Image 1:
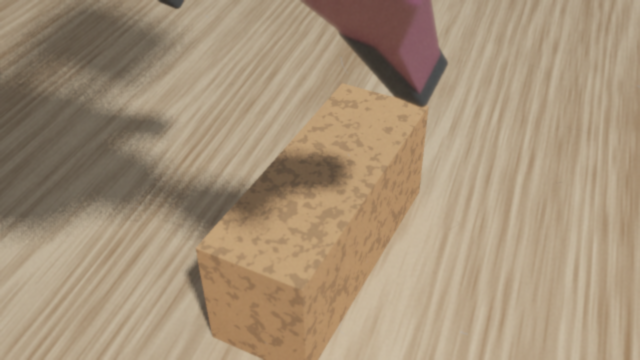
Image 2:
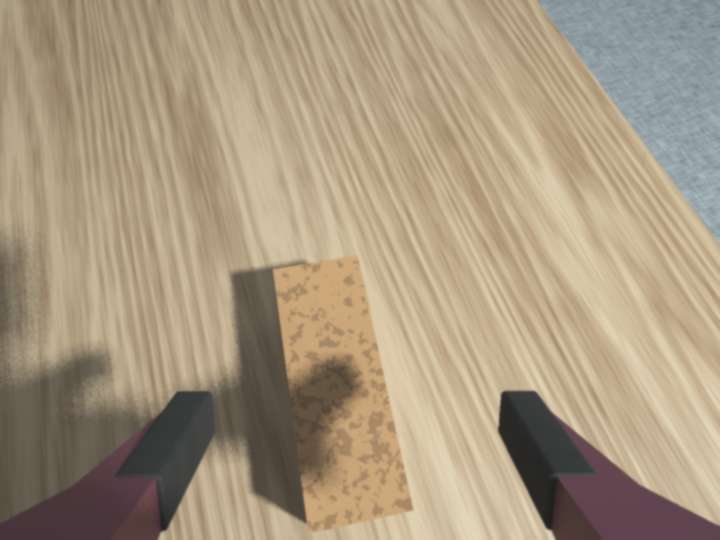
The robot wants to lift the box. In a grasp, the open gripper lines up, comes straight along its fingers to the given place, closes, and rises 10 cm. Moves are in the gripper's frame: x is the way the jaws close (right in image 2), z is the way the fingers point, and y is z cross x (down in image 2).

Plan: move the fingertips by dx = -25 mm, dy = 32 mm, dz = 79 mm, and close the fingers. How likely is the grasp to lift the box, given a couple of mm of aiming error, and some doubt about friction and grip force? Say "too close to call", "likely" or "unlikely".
unlikely

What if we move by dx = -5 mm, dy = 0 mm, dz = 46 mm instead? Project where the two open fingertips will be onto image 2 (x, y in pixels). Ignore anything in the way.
(239, 339) and (445, 339)

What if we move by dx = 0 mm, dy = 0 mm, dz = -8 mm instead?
(203, 434) and (509, 433)
